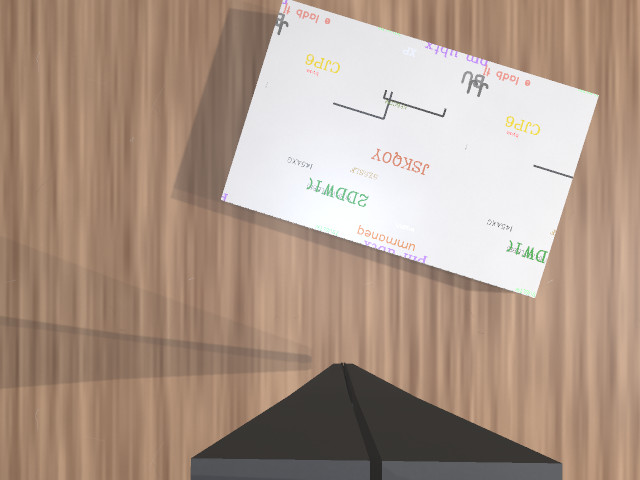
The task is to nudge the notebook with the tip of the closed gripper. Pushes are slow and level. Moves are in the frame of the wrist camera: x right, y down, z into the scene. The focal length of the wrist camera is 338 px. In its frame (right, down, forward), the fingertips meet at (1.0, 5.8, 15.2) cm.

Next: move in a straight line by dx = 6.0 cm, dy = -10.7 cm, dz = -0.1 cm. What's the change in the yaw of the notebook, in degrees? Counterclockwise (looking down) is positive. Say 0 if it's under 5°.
36

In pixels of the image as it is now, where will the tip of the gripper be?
(476, 131)

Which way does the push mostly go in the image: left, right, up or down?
up

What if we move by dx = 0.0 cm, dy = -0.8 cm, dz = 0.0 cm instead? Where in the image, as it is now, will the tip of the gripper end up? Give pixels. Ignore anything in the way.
(342, 353)

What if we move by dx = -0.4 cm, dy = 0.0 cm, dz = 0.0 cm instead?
(333, 370)
